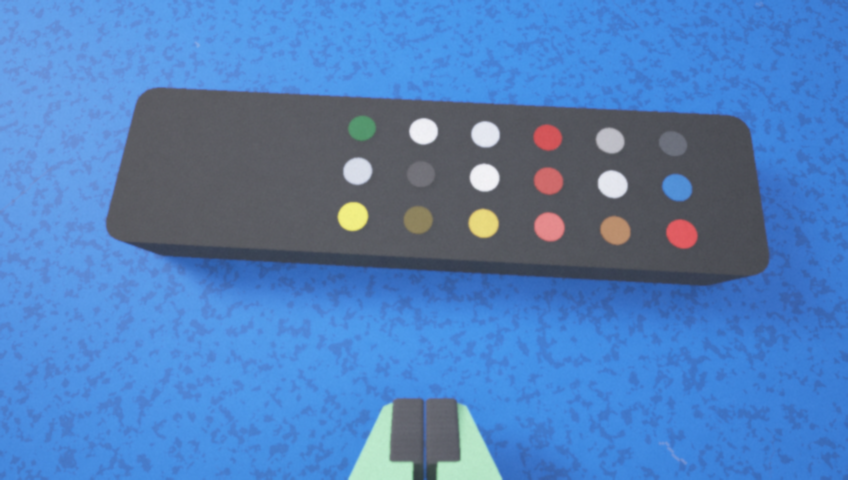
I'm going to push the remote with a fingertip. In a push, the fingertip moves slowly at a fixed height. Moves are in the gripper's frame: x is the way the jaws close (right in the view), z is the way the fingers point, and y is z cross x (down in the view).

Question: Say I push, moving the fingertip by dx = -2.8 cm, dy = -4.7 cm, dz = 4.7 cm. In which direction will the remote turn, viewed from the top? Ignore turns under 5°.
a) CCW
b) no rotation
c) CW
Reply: c
